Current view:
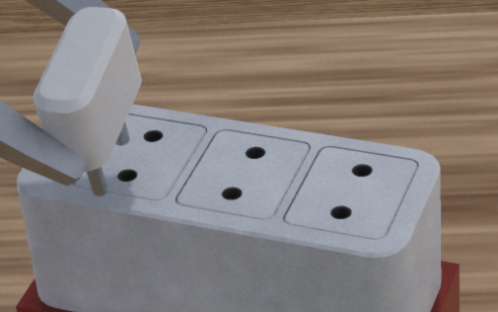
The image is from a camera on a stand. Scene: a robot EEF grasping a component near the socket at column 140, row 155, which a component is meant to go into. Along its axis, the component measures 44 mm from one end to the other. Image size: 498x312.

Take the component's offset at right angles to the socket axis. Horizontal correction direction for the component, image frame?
right
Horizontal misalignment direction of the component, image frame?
left
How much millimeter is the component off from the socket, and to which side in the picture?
8.4 mm to the left
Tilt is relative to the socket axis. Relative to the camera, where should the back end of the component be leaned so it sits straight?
Away from the camera
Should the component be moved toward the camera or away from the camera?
away from the camera
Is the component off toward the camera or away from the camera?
toward the camera
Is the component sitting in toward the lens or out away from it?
in
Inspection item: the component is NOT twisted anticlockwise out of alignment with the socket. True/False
False
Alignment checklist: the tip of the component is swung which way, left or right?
right
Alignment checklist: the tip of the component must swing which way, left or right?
left
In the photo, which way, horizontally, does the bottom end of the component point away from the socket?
Right
